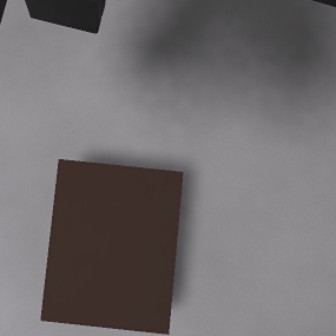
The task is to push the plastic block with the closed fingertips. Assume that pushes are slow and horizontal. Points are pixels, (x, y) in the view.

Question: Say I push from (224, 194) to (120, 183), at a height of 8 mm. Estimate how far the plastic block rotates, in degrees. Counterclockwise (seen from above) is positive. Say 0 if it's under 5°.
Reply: 37
